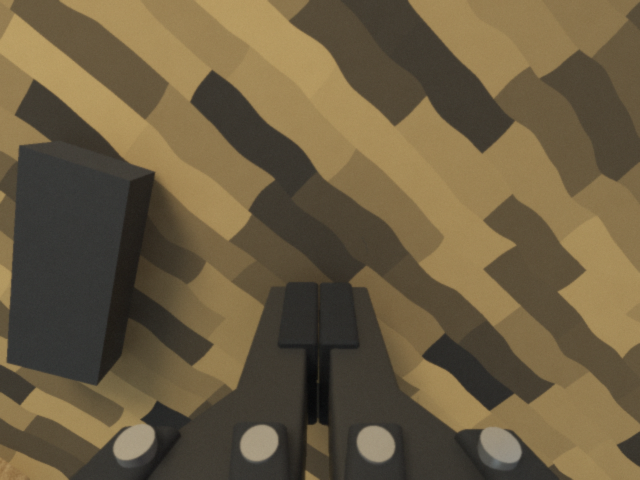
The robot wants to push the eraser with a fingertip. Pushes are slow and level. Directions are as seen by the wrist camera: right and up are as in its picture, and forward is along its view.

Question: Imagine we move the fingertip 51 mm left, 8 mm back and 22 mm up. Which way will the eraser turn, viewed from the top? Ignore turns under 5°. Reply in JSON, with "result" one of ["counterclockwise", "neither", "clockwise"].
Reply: {"result": "counterclockwise"}

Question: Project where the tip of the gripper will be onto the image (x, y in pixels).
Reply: [73, 224]

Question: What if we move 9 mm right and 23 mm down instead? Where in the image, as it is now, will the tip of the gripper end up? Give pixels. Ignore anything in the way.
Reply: [357, 423]
